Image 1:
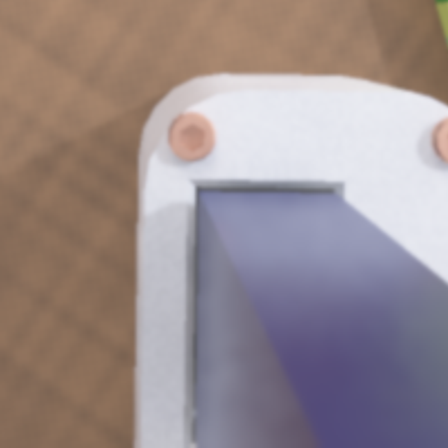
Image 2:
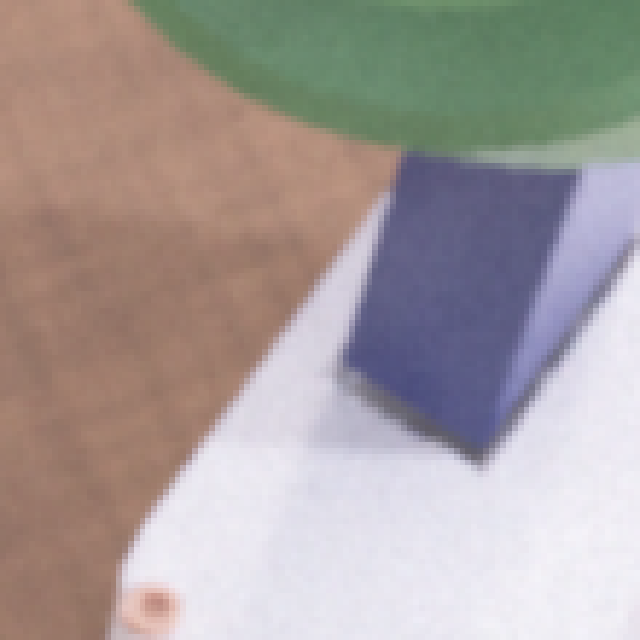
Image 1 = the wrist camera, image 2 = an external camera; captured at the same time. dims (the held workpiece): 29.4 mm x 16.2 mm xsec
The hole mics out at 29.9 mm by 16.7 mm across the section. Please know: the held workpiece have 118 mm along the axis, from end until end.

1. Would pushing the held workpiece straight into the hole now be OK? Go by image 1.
Yes. It's lined up and straight, so push it straight in.
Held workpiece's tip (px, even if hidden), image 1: [265, 318]
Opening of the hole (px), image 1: [264, 317]
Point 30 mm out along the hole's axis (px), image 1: [300, 391]
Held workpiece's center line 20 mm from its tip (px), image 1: [288, 365]
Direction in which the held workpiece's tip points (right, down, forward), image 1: [-0.01, 0.06, 1.00]
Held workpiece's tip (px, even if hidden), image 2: [489, 297]
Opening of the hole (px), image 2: [487, 303]
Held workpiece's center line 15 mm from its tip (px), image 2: [513, 228]
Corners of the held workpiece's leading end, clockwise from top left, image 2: [502, 158], [623, 231], [476, 439], [354, 365]
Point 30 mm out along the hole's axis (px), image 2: [535, 160]
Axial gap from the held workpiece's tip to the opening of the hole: 0.1 cm
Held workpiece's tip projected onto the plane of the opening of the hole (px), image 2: [487, 303]
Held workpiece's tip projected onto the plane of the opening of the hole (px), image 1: [264, 316]
